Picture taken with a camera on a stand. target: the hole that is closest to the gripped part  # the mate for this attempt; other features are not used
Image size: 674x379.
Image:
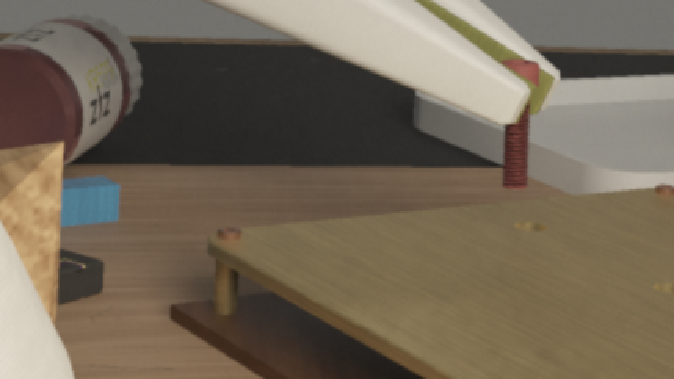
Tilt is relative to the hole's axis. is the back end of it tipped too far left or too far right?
left
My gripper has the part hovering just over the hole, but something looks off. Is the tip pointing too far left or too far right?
Too far right.
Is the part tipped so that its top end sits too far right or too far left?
left
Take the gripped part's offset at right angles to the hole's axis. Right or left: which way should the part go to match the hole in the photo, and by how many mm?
Right, 4.5 mm
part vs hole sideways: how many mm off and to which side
4.5 mm, left
